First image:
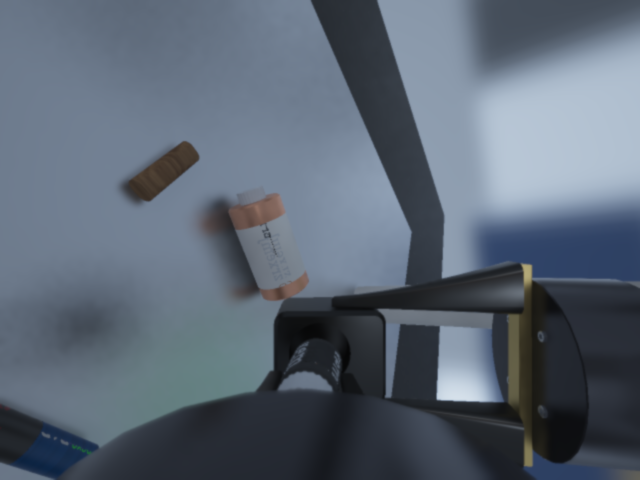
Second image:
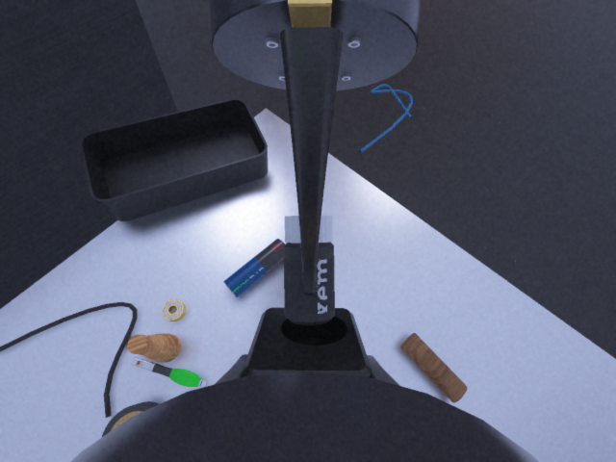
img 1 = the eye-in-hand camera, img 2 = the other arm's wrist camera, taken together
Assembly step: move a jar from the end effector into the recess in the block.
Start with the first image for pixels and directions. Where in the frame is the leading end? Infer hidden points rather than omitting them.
(317, 361)
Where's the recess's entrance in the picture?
(319, 353)
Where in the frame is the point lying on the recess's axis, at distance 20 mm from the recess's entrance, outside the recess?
(321, 370)
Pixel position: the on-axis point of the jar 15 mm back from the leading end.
(313, 375)
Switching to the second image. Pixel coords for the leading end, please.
(309, 318)
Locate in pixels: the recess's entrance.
(314, 326)
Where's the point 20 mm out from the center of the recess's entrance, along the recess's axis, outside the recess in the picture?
(314, 286)
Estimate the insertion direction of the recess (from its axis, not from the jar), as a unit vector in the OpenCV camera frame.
[-0.01, 0.99, 0.17]
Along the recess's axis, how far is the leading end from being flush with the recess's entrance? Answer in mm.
3.9 mm
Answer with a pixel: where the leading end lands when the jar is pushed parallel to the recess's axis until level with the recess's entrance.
(309, 325)
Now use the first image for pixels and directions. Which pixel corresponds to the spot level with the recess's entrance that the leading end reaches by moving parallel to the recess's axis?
(317, 358)
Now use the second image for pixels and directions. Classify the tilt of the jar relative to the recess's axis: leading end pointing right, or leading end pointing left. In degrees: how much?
1 degree right
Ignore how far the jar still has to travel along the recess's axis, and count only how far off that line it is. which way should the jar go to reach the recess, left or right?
right
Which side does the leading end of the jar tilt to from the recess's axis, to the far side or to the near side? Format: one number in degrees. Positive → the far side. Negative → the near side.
-9
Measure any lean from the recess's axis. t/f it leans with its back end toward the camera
false
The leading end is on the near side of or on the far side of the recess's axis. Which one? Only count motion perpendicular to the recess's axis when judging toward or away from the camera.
far side
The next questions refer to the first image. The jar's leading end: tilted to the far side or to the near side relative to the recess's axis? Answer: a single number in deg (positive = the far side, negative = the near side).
0
